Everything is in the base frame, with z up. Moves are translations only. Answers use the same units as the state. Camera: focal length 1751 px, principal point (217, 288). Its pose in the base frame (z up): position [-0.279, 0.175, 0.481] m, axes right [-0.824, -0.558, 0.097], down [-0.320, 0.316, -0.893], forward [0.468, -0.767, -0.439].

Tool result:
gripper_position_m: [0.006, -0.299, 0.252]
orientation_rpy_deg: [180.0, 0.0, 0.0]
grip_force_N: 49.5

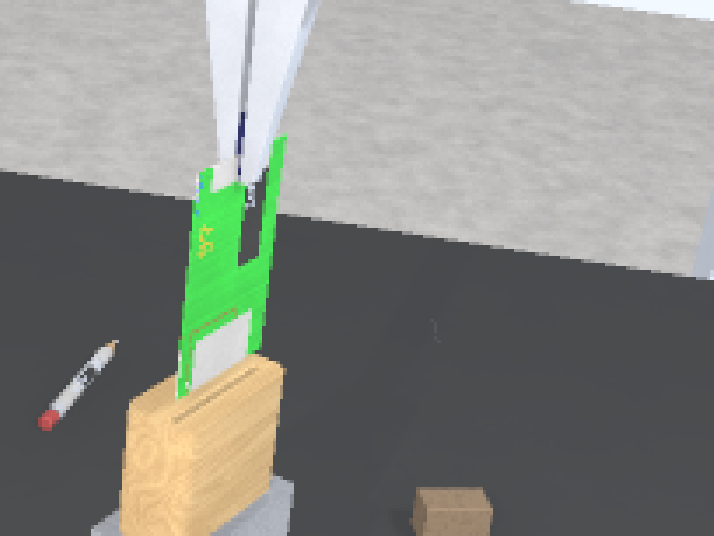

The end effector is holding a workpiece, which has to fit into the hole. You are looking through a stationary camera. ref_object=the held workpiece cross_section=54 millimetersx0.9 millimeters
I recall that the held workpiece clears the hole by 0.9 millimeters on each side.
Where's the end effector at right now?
[0.006, -0.299, 0.252]
